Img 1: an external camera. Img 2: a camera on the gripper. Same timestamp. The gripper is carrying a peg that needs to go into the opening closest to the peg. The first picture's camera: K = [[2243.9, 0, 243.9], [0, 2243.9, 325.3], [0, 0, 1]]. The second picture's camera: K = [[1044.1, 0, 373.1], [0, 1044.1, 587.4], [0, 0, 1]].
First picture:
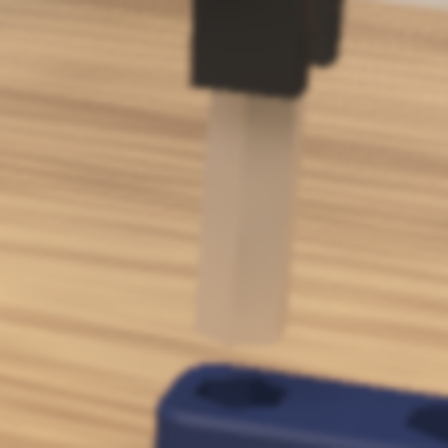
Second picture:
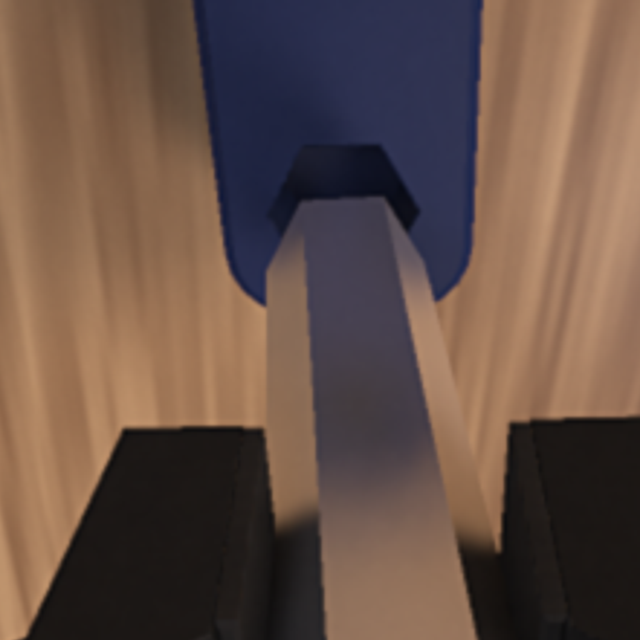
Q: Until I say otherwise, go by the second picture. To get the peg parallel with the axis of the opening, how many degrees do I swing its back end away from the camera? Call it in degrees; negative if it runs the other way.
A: 1

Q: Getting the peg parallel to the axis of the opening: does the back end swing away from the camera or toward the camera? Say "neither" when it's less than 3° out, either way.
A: neither

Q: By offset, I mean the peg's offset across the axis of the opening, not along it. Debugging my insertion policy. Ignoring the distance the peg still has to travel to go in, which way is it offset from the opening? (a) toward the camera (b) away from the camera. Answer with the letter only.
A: b

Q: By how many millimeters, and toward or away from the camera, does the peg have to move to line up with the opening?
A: 1 mm toward the camera.

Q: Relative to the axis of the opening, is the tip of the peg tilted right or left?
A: Left

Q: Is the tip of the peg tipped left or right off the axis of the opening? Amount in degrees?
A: Left, 3°

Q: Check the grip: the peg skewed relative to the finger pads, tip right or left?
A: Left

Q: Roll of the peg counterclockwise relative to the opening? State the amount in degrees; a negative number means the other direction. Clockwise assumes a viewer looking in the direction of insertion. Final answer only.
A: 0
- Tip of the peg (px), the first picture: (240, 329)
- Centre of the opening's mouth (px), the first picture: (241, 391)
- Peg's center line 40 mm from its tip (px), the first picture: (255, 125)
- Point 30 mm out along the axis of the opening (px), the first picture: (252, 240)
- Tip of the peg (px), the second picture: (345, 266)
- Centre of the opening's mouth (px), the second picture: (343, 213)
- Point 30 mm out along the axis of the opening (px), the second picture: (343, 332)
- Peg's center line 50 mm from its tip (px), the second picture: (378, 534)
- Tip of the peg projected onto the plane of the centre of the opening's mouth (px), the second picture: (345, 222)
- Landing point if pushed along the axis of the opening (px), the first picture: (235, 390)
